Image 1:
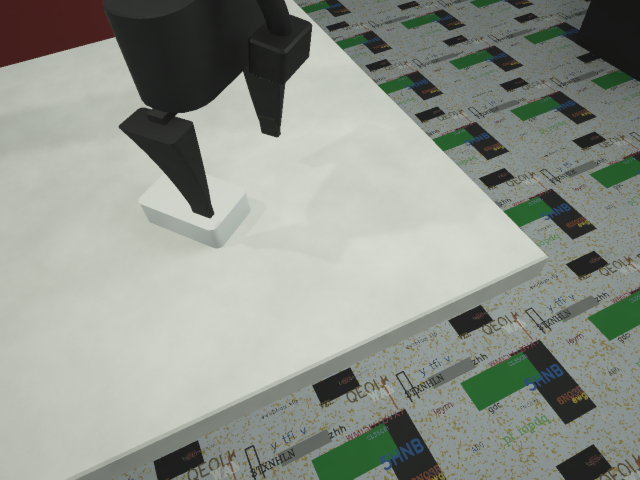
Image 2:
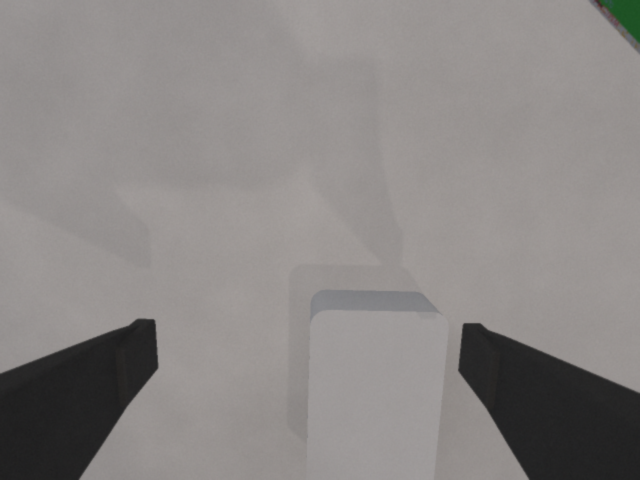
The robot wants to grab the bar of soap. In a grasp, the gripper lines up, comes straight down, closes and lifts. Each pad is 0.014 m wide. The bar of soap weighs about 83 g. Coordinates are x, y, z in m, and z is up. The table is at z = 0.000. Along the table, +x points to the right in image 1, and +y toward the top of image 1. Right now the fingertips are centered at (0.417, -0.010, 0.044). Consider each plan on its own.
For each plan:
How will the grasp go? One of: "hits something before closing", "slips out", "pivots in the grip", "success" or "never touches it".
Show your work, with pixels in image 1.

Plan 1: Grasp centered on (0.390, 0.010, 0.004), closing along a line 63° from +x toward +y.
Open fingertips: (190, 225) and (249, 156)
Their height above the table: 0.004 m
Way in: a finger hits the bar of soap at (187, 217).
Answer: hits something before closing

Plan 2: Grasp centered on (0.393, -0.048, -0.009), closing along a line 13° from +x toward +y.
Open fingertips: (163, 258) and (274, 235)
Their height above the table: -0.009 m
Way in: a finger hits the table at (275, 235).
Answer: hits something before closing

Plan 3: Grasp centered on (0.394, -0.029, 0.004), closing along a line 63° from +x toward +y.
Open fingertips: (187, 261) and (250, 184)
Their height above the table: 0.004 m
Way in: clear.
The fingers overlap it by 0.020 m from their tips.
Width at the pads: 0.052 m
Once gripped, the pads press on it head-on.
Weight: about 83 g
Center of mass: (195, 205), 0.026 m horizontally from the middle of where it's gripped
The pads can hold that.
Answer: success
